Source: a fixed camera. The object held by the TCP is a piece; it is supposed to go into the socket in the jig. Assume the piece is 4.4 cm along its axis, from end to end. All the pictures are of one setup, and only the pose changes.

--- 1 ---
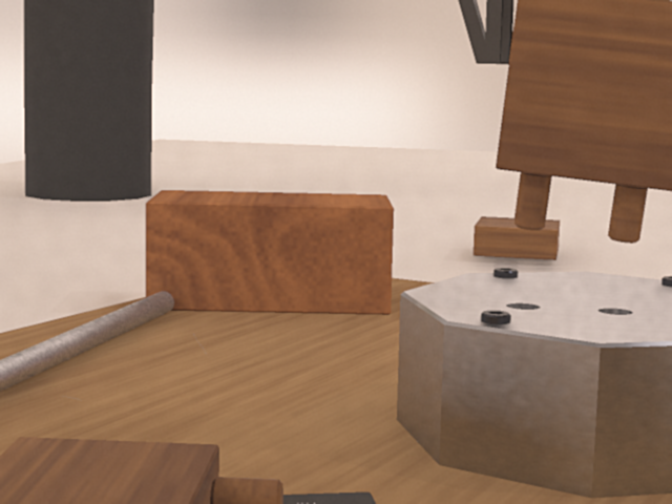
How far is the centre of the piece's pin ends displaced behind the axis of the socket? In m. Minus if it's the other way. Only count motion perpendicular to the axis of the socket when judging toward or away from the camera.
-0.0054
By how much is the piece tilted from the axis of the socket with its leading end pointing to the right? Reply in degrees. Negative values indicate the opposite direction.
-5.1
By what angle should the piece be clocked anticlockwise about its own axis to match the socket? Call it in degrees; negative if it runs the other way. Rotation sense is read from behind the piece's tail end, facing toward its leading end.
0.7
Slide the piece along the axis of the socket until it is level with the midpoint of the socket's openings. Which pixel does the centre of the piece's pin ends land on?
[571, 314]

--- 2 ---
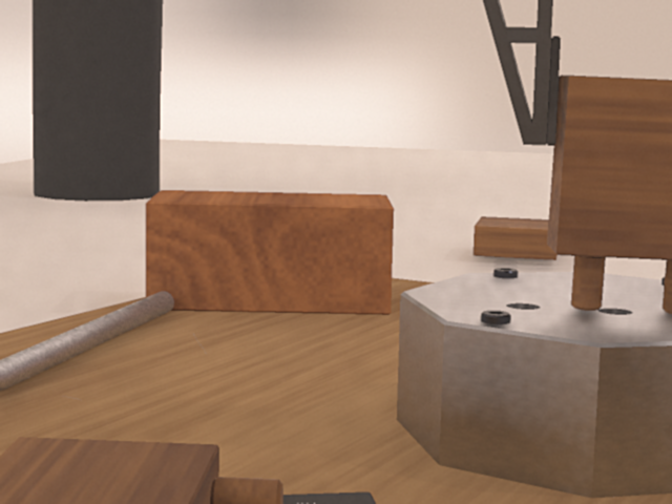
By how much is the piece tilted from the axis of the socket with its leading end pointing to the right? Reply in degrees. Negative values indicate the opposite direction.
-1.2
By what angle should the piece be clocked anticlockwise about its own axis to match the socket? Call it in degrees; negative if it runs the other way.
-8.6
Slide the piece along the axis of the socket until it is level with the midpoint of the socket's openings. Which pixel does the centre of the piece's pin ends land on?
[631, 312]

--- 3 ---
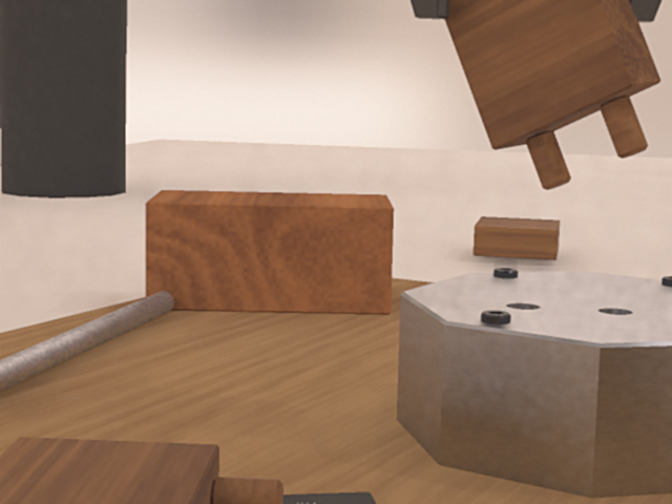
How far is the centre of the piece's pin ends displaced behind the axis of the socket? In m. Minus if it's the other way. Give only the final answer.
0.0018
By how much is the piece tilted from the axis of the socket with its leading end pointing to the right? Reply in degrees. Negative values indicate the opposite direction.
23.1
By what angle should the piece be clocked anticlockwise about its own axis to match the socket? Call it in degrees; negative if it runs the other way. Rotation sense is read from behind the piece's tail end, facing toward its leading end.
30.9
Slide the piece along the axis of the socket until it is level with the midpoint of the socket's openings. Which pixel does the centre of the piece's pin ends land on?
[587, 308]

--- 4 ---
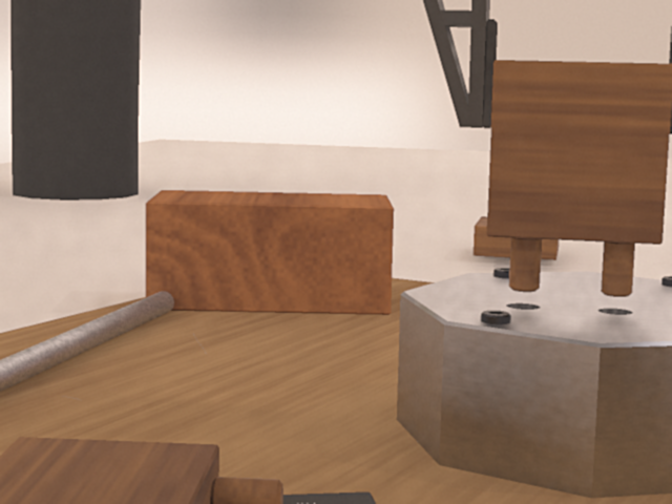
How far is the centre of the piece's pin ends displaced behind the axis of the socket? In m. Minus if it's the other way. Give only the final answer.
0.0000
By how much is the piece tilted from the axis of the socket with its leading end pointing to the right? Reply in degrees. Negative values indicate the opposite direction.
0.0
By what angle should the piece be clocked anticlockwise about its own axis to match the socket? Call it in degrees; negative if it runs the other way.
0.0
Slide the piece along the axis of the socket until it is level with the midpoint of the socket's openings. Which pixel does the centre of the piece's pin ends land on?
[569, 308]

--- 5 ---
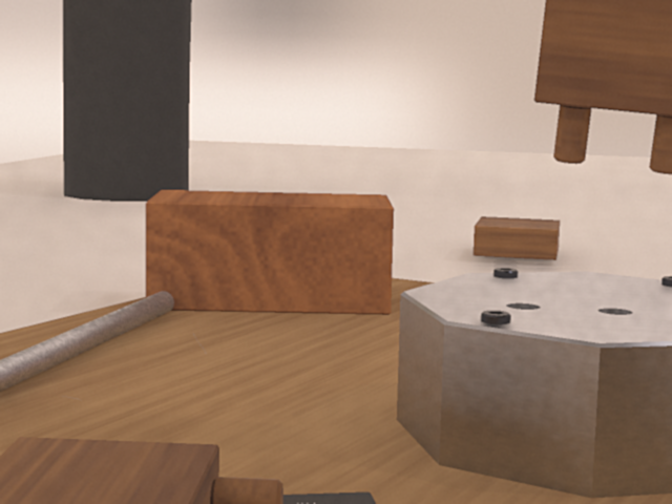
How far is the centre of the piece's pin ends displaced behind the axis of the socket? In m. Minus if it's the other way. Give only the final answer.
-0.0043
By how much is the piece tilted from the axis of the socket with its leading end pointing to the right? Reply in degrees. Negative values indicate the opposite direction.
-4.1
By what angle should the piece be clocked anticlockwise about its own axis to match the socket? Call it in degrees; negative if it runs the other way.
2.5
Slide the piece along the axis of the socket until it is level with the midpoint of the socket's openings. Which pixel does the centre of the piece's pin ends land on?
[607, 315]

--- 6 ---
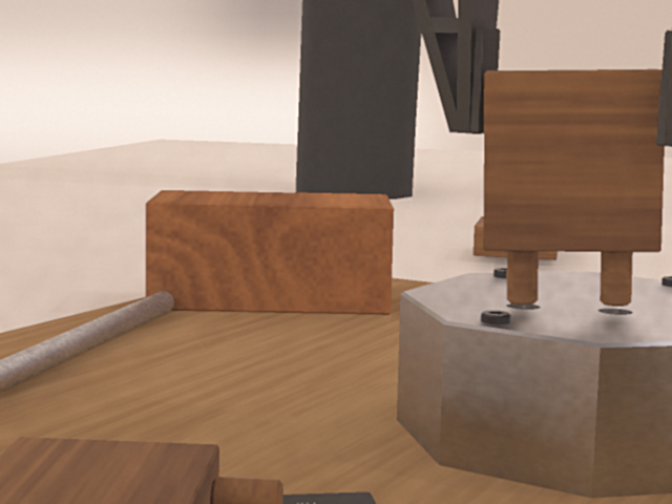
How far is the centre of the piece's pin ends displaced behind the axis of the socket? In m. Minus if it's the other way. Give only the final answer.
-0.0032
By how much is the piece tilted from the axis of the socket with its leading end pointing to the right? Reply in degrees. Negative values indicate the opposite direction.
1.9
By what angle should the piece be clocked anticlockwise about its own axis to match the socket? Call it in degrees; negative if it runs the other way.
-2.4
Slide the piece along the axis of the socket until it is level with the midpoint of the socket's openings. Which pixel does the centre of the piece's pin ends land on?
[568, 312]

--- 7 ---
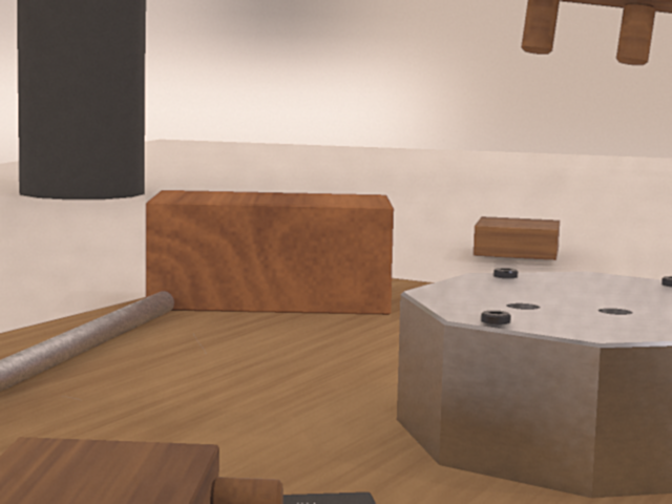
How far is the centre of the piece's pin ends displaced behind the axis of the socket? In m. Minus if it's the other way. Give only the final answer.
-0.0024
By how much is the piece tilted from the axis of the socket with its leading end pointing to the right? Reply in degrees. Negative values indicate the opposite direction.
-5.2
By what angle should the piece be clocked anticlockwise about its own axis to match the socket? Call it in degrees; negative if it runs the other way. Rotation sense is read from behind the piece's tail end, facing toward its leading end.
0.0
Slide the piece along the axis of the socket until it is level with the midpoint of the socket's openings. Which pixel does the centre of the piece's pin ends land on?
[570, 311]

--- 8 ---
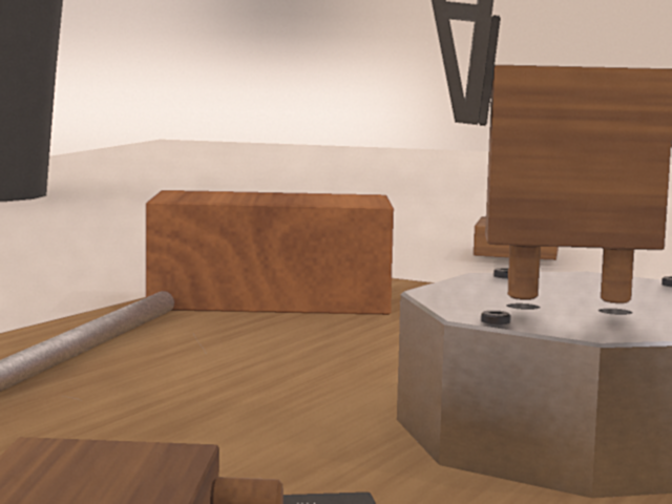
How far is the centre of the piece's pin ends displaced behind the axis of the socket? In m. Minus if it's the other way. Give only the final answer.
-0.0029
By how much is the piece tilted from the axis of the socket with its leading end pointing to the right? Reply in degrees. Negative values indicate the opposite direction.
0.0
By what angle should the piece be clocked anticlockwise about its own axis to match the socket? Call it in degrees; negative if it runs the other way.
-5.1
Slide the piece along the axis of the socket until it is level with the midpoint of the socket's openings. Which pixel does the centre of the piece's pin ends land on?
[568, 311]
